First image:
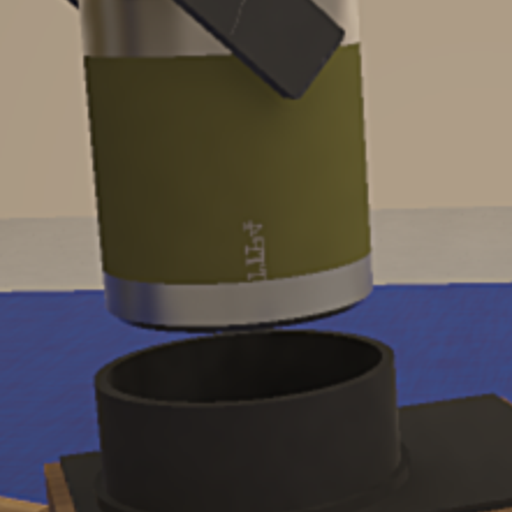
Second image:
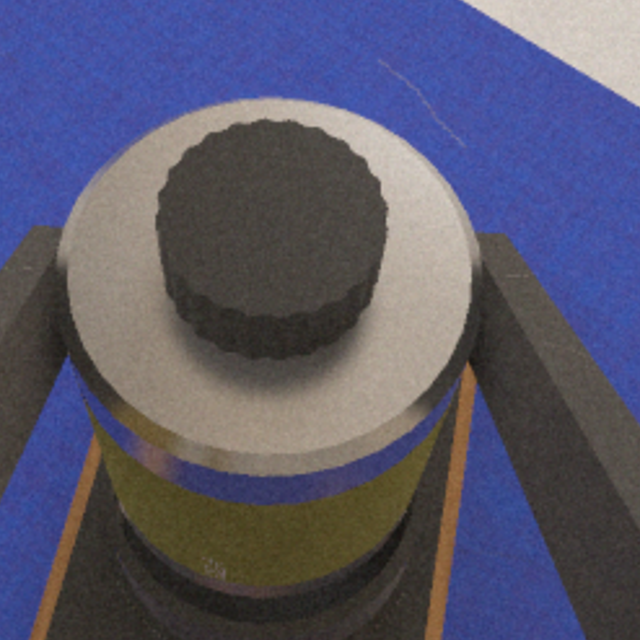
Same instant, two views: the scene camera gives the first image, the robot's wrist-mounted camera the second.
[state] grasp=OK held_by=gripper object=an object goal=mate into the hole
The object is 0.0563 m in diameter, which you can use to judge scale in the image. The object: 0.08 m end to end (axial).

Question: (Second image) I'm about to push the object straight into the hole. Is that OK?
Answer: Yes. It's lined up and straight, so guide it straight in.
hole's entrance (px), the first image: [246, 364]
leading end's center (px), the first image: [241, 303]
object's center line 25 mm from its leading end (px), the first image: [233, 187]
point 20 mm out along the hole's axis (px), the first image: [239, 272]
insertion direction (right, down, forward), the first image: [0.04, 0.98, 0.19]
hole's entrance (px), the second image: [265, 466]
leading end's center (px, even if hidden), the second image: [265, 442]
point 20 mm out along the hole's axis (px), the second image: [265, 429]
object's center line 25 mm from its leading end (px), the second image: [266, 389]
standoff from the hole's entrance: 13.3 mm
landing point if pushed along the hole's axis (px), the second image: [264, 466]
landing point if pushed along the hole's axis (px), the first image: [246, 363]
